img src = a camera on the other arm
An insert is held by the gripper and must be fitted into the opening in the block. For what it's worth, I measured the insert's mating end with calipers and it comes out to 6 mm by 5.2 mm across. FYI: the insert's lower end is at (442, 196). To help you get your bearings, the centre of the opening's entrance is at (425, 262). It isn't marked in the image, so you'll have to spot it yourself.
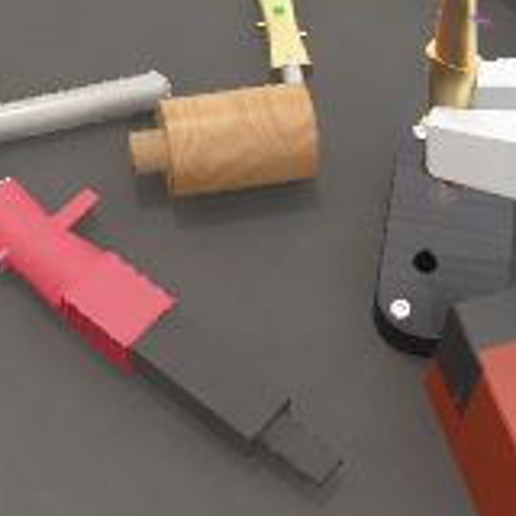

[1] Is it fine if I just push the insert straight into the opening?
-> No. Tilt the insert's top 7° right and 3° towards the camera, pivoting on its tip. Twist it 28° counterclockwise, as seen from its top. Move the insert 2.2 mm towards the camera. Then slide it straight in.

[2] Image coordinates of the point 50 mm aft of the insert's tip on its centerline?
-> (456, 20)

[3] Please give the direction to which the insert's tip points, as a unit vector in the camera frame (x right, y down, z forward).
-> [0.05, 0.72, 0.69]

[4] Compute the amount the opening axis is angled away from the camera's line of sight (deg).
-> 34°

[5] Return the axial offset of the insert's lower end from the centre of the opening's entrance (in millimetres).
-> 22.6 mm

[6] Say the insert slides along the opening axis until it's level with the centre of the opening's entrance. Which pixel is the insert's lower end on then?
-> (426, 254)

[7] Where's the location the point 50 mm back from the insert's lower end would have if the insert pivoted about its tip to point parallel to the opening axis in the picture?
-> (487, 38)
